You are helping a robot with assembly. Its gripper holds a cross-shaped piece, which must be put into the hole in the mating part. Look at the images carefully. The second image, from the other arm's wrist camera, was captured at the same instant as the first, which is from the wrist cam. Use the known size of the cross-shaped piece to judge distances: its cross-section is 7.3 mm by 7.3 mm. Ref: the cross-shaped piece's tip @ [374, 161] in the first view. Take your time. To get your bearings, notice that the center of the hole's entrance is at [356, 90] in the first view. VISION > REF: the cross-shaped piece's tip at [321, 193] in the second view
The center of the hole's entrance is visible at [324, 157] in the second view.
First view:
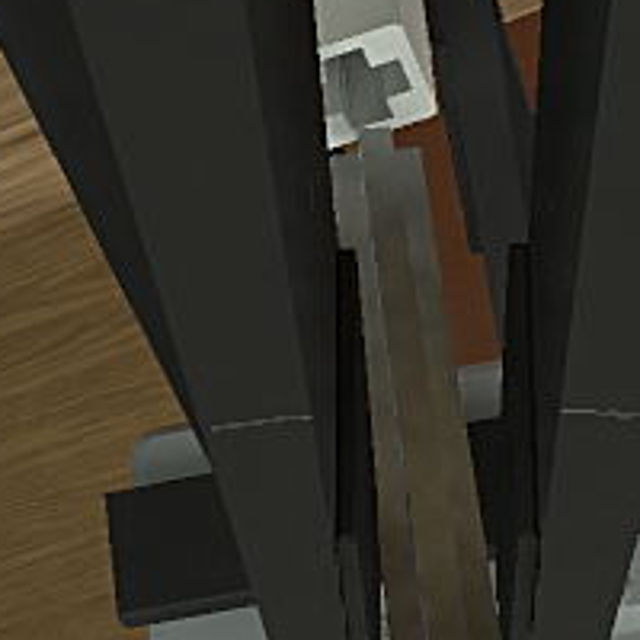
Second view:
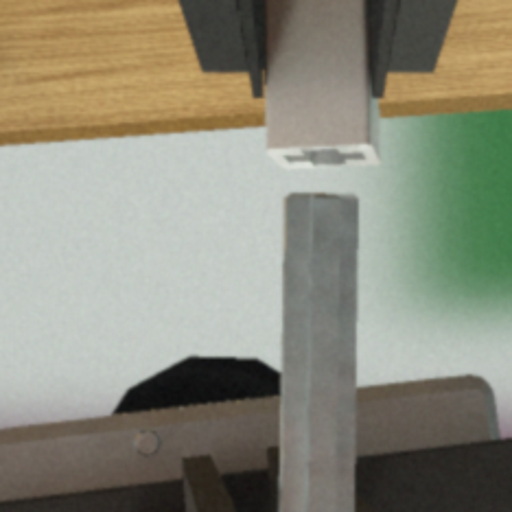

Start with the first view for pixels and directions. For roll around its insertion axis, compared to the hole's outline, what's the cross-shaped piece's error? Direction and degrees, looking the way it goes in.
Clockwise 17°
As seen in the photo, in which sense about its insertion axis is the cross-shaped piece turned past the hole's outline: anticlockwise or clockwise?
clockwise
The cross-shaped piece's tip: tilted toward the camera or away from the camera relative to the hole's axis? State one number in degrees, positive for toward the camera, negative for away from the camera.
-10
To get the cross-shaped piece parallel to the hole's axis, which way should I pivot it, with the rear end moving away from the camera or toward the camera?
away
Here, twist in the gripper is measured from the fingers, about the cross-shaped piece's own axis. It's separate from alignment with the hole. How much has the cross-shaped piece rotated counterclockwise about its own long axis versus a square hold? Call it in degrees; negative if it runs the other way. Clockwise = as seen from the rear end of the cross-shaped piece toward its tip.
0
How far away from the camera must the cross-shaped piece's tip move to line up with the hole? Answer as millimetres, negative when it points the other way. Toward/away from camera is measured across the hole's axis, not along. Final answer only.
-3
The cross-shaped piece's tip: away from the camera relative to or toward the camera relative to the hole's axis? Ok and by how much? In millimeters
away, 3 mm
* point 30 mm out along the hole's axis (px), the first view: [396, 414]
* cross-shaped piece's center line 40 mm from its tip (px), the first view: [431, 551]
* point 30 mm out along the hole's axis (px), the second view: [329, 450]
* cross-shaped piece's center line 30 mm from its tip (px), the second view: [316, 488]
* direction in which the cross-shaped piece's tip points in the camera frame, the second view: [0.02, -1.00, 0.00]
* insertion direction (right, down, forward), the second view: [-0.02, -0.98, 0.18]
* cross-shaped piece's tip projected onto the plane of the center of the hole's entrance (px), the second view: [320, 151]
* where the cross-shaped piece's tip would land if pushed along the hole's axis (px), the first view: [369, 117]
